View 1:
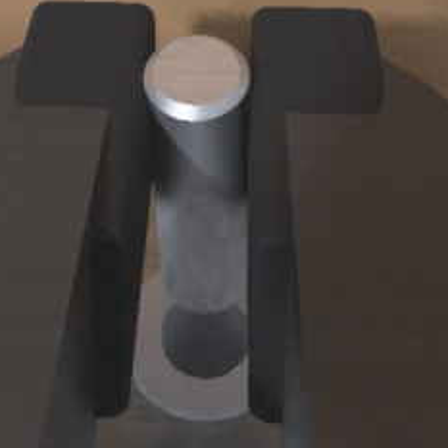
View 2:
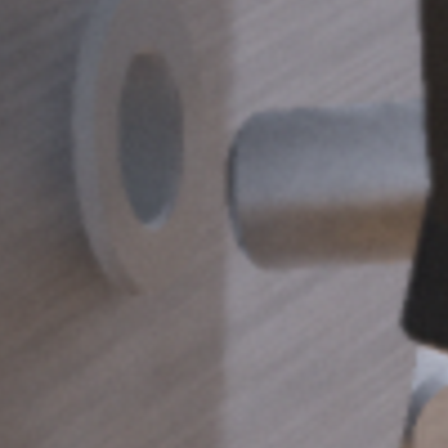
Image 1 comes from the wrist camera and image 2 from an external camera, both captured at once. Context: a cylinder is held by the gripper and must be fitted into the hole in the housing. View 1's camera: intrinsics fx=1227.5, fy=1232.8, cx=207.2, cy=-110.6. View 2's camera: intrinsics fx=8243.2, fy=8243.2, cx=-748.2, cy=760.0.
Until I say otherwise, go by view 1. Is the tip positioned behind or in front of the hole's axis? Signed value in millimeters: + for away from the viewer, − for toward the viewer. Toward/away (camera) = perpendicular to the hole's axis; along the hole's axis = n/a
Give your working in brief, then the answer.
View 1: tip at (205, 276), hole at (205, 332)
View 2: tip at (247, 192), hole at (151, 138)
Let g be the gap along the axis, d the offset away from view 1's camera, and s the offset to the right in view 1
s ≈ -0.1 mm
In view 1 it looks 4.7 mm out along the axis: 0.46 g + 0.89 d = 4.7
In view 2 it looks 4.5 mm out along the axis: 0.93 g + 0.08 d - 0.35 s = 4.5
Solving: g = 4.5 mm, d = 2.9 mm
Answer: +2.9
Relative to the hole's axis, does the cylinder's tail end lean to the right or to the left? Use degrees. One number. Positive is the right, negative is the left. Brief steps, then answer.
Tip at (205, 276)
20 mm back along its center line: (199, 148)
If it were straight, that would be at (206, 142)
The difference has a component of 6.9 px to the left
At about 12.84 px/mm, that's 6.9 / 12.84 = 0.5 mm
Its tail end leans asin(0.5 / 20) = 1° that way, so its tip points to the right
Answer: -1
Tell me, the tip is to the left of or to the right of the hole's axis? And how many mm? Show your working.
Tip at (205, 276), hole at (205, 332)
Gap along the axis ≈ 4.6 mm
Pushed straight in, it lands at (205, 302)
Its miss has a component of 0.7 px to the left
Scale that way ≈ 11.01 px/mm
Offset = 0.7 / 11.01 = 0.1 mm
Answer: 0.1 mm left
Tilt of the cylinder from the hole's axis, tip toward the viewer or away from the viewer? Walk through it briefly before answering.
If it were straight, the cylinder would be seen about 30° from end-on
It's seen about 28° from end-on
Its tail end leans 30 - 28 = 2° toward the viewer, so its tip points away from the viewer
Answer: away
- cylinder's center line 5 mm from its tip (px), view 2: (347, 185)
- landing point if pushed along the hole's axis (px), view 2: (158, 196)
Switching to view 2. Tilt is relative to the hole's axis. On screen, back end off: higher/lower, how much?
Higher, 2°
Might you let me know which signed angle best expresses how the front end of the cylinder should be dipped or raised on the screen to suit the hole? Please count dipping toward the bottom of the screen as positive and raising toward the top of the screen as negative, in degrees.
-2°
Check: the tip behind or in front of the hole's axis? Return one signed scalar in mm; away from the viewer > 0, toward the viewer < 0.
+0.7
